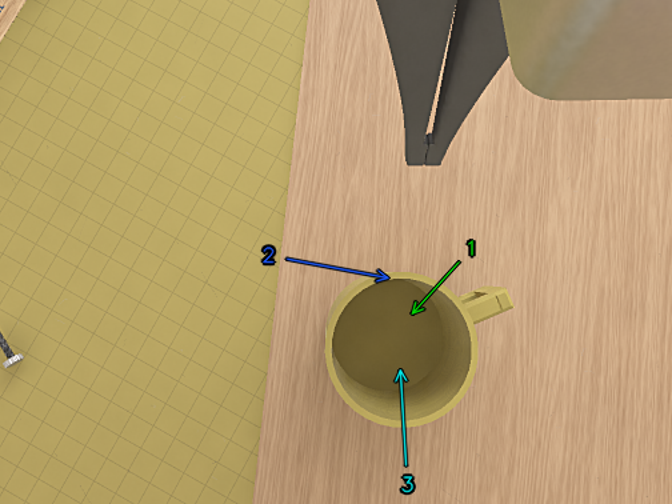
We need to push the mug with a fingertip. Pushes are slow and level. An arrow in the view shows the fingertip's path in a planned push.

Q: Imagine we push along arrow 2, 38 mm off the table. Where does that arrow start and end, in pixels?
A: From [286, 259] to [387, 277]

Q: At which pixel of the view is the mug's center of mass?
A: [400, 334]

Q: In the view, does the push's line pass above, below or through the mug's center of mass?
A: Above it

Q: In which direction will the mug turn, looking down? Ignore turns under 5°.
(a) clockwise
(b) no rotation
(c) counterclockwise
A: a
